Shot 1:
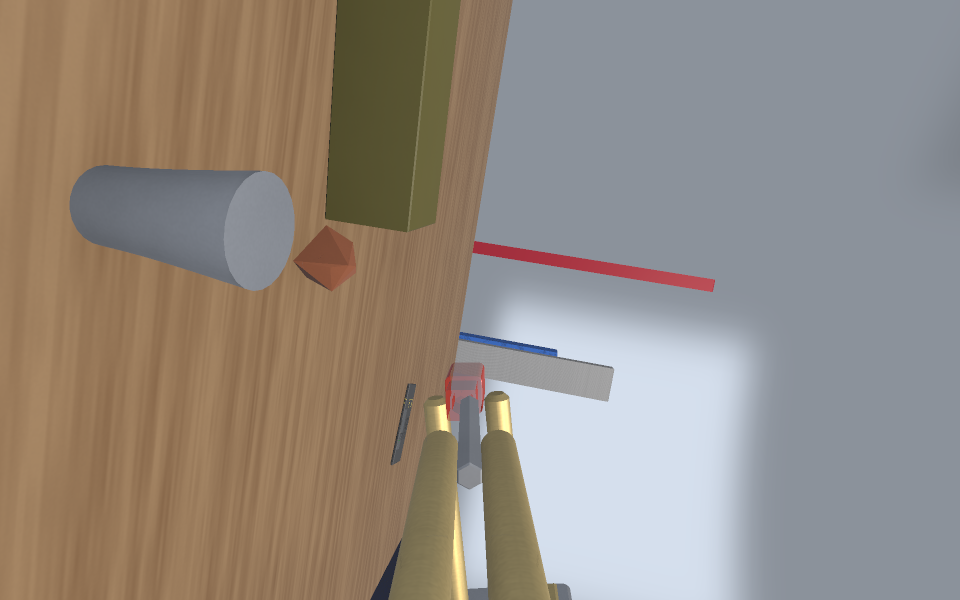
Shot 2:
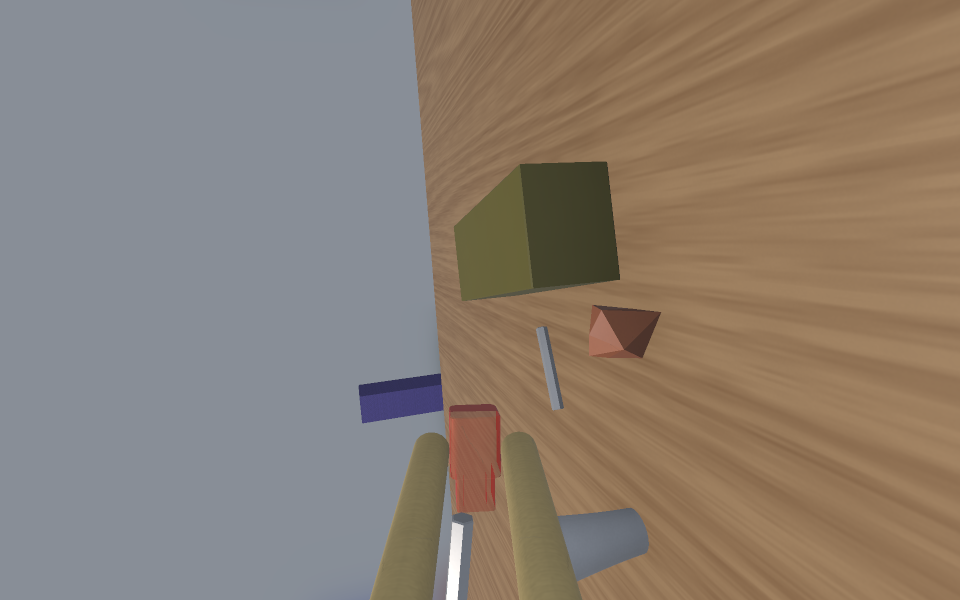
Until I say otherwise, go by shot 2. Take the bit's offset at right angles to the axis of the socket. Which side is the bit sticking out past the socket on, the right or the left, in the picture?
left
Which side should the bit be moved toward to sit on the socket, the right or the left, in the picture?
right
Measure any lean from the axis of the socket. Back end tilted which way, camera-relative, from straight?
Away from the camera.
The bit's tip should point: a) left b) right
a
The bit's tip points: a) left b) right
b
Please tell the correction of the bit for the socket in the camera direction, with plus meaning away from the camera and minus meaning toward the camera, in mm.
-2.2 mm
